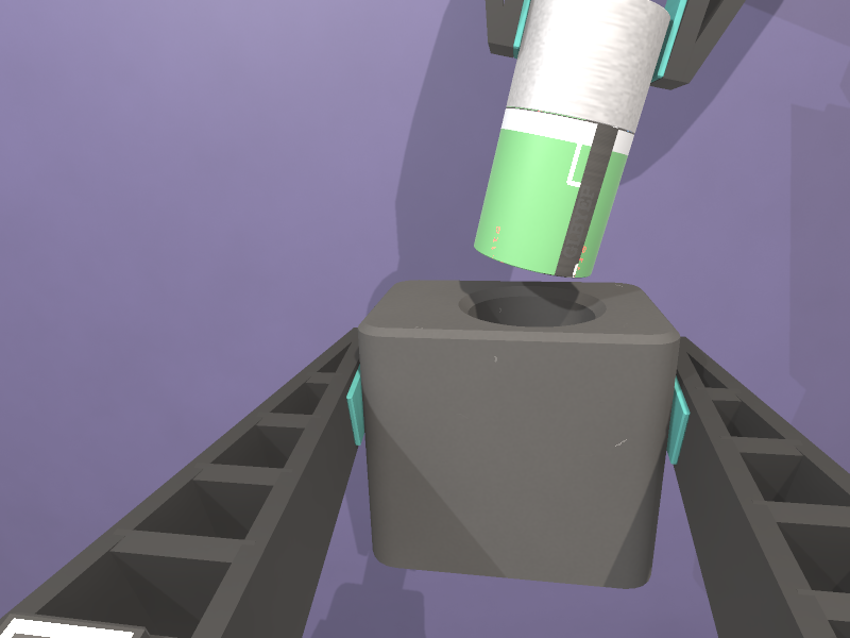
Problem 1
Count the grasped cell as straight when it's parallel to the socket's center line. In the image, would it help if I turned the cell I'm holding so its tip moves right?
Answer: Yes

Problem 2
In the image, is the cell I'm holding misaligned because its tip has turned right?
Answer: No

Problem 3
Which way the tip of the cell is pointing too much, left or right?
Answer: It points too much to the left.

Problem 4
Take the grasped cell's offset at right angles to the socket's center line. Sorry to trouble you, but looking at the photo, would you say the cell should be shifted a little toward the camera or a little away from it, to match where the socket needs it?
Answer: toward

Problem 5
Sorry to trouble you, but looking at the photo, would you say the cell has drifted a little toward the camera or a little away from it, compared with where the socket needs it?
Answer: away

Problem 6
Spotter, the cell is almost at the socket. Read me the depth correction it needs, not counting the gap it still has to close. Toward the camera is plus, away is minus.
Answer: +7 mm
